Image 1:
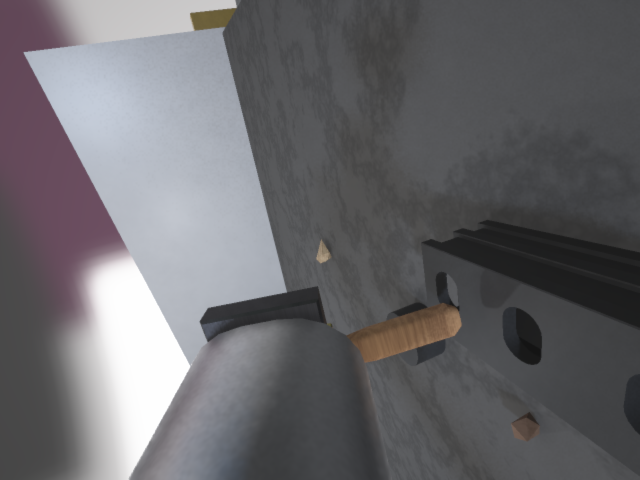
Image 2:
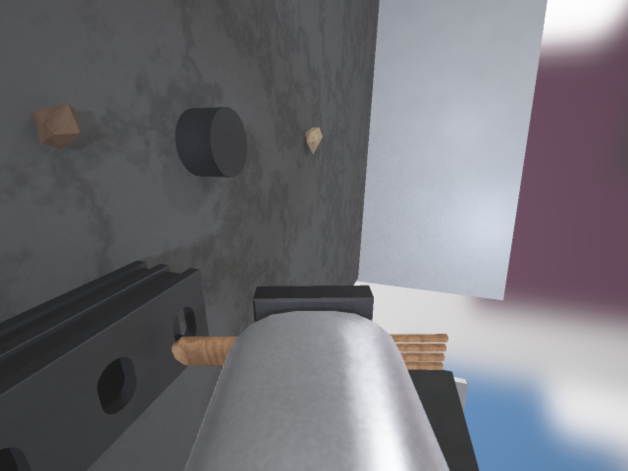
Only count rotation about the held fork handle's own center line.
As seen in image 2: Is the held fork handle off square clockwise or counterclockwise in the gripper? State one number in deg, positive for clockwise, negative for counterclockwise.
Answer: -11
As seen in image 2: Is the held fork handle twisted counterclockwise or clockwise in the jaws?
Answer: Counterclockwise
